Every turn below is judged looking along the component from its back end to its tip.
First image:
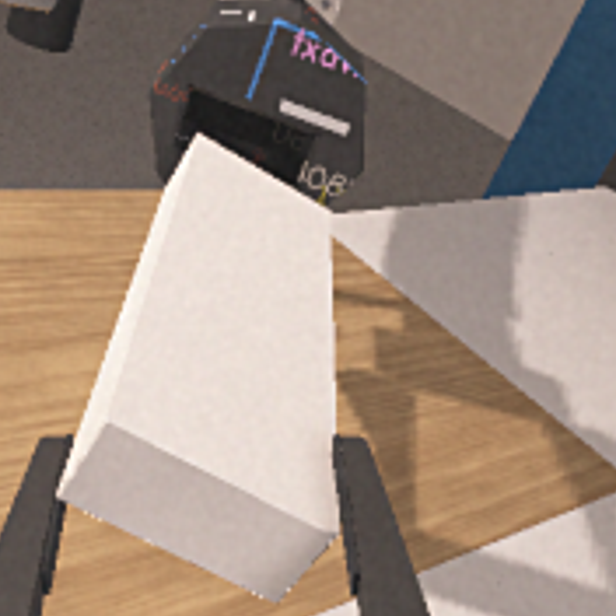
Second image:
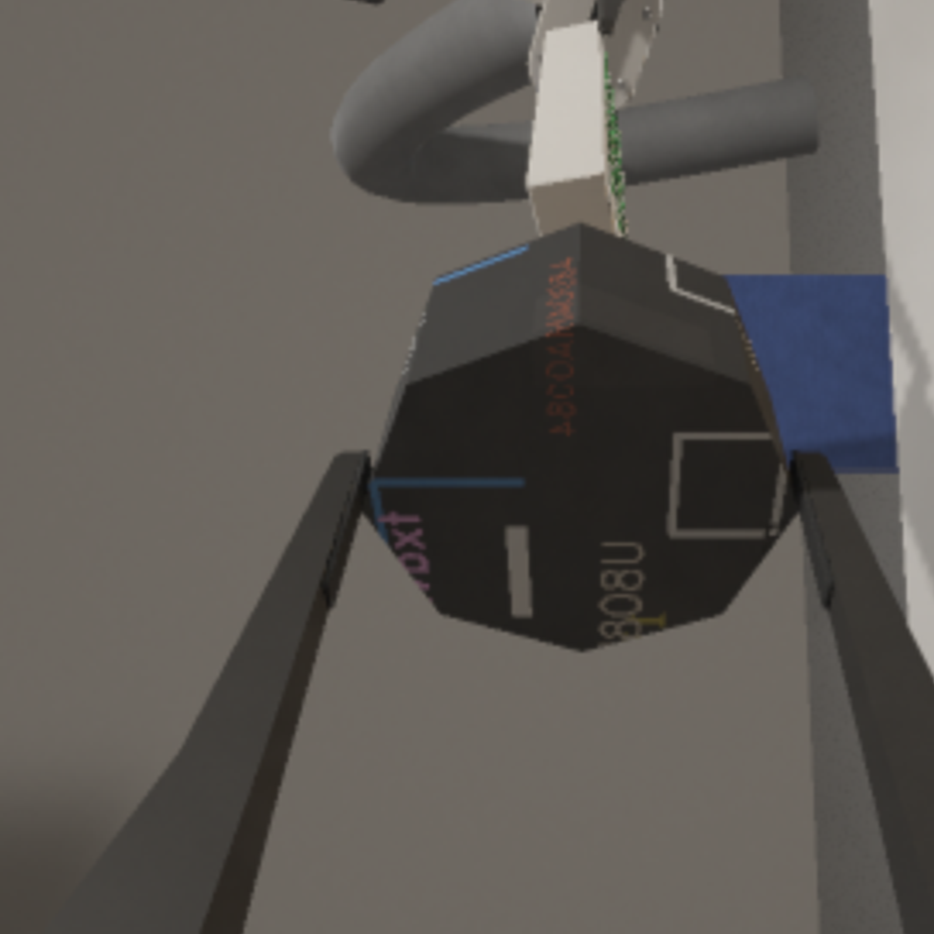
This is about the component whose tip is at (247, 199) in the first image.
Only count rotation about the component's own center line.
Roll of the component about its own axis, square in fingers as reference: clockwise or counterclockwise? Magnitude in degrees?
clockwise, 30°

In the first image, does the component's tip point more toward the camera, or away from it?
away
